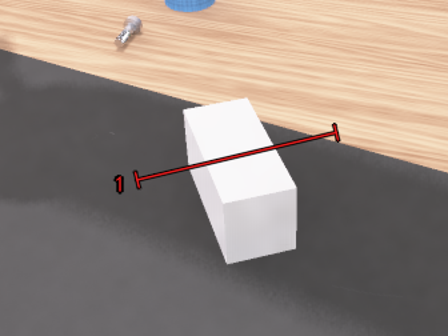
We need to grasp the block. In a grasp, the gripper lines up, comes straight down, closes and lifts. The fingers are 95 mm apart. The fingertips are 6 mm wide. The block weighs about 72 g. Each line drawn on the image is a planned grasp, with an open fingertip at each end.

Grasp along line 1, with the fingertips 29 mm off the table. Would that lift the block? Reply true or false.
true
